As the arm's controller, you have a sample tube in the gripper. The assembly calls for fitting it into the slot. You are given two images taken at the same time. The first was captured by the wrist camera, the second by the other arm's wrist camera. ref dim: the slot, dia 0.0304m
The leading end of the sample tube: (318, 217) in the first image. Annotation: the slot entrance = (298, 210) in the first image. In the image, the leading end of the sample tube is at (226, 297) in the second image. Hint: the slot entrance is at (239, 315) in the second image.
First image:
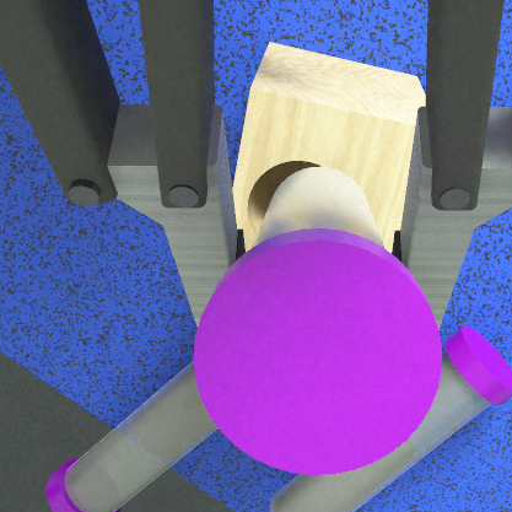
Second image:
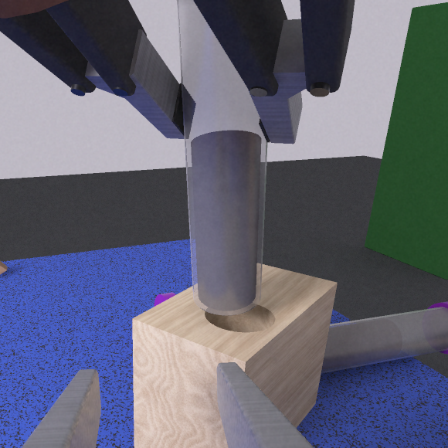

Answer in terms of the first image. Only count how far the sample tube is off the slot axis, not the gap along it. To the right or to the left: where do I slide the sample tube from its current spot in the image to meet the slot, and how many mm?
To the left, 6.0 mm

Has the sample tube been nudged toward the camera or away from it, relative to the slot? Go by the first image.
Toward it

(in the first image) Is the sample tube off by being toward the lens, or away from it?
Toward the lens, 1.4 mm.

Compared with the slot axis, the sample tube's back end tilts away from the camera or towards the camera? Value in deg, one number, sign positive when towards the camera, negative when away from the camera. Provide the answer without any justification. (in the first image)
11

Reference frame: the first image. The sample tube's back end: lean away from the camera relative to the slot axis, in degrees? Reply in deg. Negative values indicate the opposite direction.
-11
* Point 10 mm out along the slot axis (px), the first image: (297, 223)
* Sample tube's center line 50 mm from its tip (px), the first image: (318, 254)
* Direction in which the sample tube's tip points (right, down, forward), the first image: [0.01, -0.30, 0.95]
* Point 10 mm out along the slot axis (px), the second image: (241, 294)
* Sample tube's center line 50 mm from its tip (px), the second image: (225, 187)
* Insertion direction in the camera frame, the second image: [0.00, 0.91, 0.42]
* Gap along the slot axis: 8.0 mm
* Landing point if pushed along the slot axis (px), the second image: (225, 313)
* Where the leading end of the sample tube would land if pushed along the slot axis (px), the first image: (319, 207)

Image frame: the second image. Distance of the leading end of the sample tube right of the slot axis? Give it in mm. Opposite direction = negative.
-6.1
